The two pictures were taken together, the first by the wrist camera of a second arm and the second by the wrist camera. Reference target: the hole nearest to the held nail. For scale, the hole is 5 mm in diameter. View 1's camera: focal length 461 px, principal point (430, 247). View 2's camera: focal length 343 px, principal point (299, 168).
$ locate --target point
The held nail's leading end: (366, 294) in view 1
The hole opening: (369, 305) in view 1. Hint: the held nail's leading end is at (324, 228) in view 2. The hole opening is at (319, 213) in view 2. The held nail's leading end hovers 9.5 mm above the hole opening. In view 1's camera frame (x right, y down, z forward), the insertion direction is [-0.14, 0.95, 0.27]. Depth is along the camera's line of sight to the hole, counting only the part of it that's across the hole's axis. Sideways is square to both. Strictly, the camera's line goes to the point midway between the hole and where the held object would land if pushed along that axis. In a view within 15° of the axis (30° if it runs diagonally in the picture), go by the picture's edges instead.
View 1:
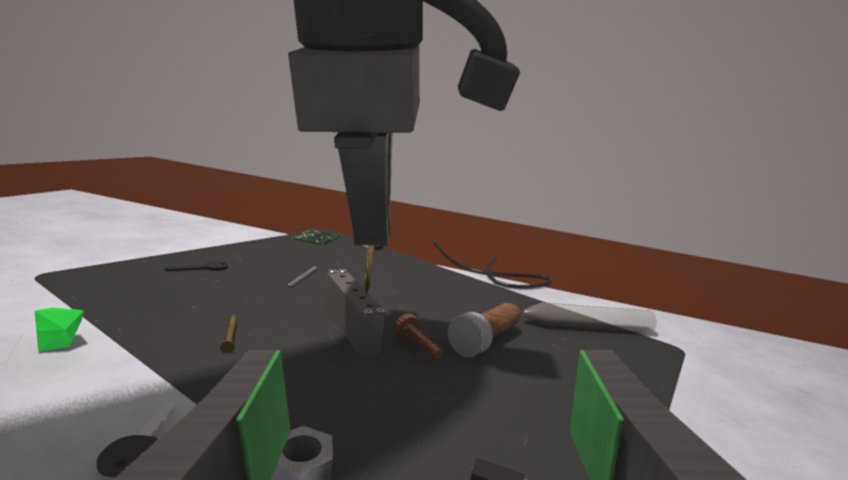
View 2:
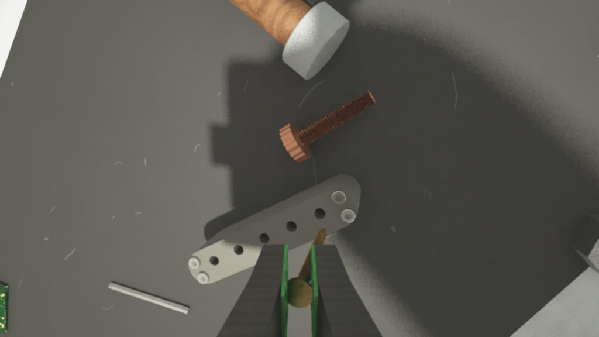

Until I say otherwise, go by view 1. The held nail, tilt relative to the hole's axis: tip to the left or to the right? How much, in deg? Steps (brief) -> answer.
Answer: Tip at (366, 294)
30 mm back along its center line: (370, 251)
If it were straight, that would be at (370, 251)
The difference has a component of 0.2 px to the left
At about 1.54 px/mm, that's 0.2 / 1.54 = 0.1 mm
Its rear end leans asin(0.1 / 30) = 0° that way
Final answer: 0 degrees
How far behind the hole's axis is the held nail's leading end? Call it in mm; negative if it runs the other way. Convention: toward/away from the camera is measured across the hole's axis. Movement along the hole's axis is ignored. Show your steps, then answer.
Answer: View 1: tip at (366, 294), hole at (369, 305)
View 2: tip at (324, 228), hole at (319, 213)
Let g be the gap along the axis, d the offset away from view 1's camera, and s the offset to the right in view 1
s ≈ -3.2 mm
In view 1 it looks 7.5 mm out along the axis: 0.92 g + 0.4 d = 7.5
In view 2 it looks 4.2 mm across the axis (right is positive): -0.88 d - 0.48 s = 4.2
Solving: g = 9.5 mm, d = -3.0 mm
Final answer: -3.0
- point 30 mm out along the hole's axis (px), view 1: (374, 264)
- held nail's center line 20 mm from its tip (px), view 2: (315, 250)
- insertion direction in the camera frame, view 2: [0.22, -0.20, 0.96]
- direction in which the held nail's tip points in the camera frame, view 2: [0.22, -0.20, 0.95]
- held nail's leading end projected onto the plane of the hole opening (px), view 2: (327, 220)
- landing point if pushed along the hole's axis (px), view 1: (364, 307)
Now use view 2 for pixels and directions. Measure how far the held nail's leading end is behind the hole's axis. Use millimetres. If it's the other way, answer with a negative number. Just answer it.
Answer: 1.5
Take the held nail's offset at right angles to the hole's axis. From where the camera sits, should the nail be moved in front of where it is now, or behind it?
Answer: in front
